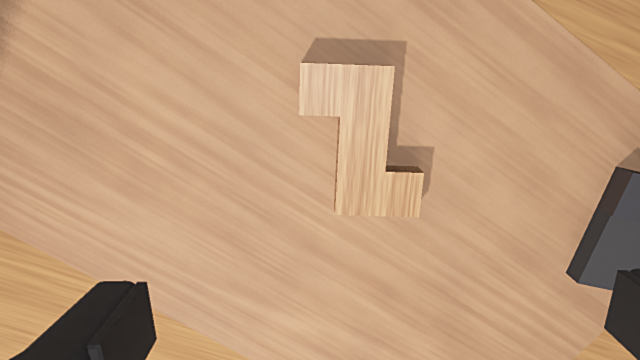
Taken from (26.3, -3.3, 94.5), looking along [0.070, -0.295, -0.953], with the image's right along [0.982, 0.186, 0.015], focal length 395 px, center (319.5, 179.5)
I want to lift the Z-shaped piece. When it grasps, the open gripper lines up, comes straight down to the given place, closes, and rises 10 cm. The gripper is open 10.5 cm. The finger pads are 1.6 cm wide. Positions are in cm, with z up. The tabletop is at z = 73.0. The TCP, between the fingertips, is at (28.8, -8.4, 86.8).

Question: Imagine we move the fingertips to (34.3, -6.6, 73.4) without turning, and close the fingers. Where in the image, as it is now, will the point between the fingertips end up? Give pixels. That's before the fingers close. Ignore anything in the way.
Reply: (447, 145)

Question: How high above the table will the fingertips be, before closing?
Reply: 0.4 cm

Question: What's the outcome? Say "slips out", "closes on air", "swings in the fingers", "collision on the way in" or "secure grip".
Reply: collision on the way in

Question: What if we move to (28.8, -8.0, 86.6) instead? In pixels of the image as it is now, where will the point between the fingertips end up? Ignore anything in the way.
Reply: (384, 286)

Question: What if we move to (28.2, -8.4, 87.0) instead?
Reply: (356, 305)
